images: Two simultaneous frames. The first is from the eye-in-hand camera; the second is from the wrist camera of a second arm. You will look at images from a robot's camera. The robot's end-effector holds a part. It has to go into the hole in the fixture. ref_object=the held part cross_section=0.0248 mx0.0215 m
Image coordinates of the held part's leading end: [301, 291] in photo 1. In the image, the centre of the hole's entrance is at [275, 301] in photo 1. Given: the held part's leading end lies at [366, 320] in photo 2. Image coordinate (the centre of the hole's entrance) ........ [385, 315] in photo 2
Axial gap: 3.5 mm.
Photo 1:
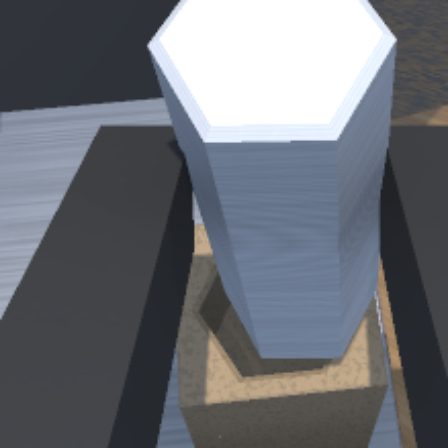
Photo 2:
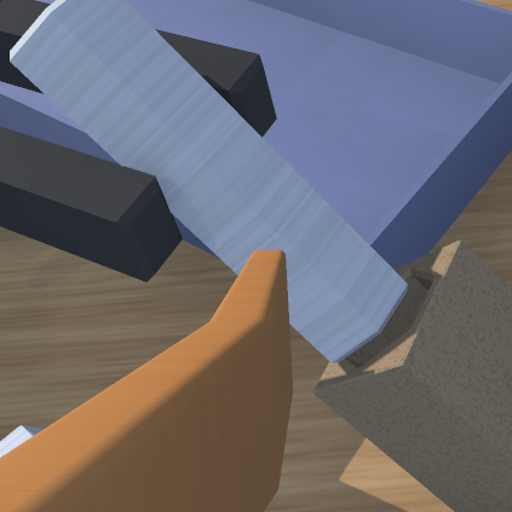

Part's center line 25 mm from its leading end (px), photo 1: [294, 238]
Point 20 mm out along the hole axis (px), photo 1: [274, 261]
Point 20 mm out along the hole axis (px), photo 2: [316, 253]
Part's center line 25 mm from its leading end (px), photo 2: [279, 235]
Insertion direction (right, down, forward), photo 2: [0.70, 0.65, 0.29]
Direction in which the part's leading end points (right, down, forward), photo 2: [0.68, 0.68, 0.26]
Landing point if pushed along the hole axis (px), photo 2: [378, 331]
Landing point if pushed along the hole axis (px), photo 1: [300, 298]
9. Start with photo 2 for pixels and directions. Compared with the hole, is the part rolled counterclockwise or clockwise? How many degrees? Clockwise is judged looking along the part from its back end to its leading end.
5.8° clockwise
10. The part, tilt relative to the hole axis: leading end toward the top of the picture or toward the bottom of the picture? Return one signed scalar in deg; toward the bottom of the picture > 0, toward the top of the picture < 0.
2.2
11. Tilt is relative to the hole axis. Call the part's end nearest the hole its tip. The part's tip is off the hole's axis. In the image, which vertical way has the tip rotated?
Down
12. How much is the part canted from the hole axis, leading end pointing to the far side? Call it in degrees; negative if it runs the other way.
-1.6
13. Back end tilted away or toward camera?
away
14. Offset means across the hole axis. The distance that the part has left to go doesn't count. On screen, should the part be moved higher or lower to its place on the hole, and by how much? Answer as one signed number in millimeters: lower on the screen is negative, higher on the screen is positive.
+3 mm
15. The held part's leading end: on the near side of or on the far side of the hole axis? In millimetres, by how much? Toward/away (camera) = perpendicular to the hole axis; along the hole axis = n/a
3 mm to the near side
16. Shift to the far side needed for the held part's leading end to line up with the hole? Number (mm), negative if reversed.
3
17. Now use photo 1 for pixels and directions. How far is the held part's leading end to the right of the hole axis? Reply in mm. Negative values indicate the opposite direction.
4
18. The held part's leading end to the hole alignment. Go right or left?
Left
